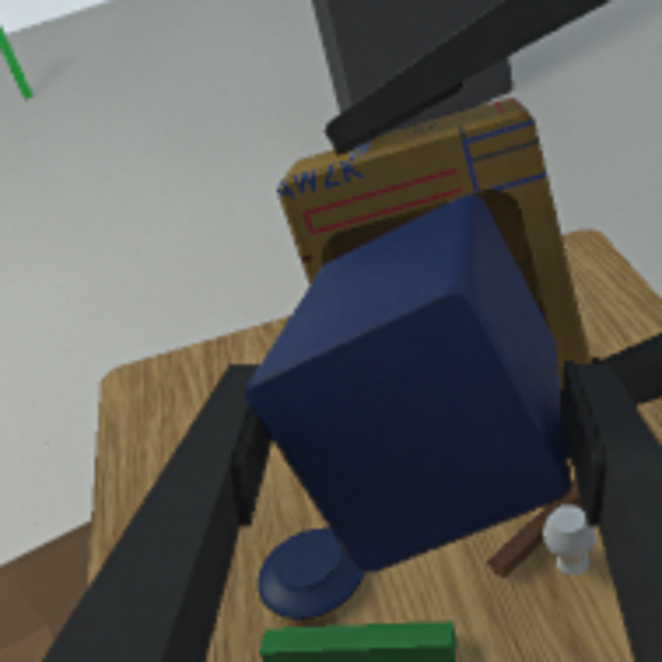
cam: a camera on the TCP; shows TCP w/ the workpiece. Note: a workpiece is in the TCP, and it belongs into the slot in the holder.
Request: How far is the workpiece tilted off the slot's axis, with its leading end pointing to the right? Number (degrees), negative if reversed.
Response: +5
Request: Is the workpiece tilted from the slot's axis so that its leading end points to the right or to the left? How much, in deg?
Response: 5 deg right
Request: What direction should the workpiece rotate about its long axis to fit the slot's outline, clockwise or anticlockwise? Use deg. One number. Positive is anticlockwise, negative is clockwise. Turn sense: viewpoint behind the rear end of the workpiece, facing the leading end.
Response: -12
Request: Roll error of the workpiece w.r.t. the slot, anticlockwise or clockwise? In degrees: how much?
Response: 12 deg anticlockwise
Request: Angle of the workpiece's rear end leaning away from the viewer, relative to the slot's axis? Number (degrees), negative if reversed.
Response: +1
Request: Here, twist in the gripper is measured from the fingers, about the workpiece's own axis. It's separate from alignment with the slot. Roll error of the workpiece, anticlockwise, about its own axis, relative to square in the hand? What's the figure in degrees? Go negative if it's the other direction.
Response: +28
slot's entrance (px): (440, 305)
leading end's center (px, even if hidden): (436, 310)
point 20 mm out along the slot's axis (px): (442, 332)
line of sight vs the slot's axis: 19 deg
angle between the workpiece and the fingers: 7 deg
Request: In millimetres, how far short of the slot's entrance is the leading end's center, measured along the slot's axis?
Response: Hard to tell from this far: roughly 0 to 25 mm. A closer look would settle it.
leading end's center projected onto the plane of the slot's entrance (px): (435, 293)
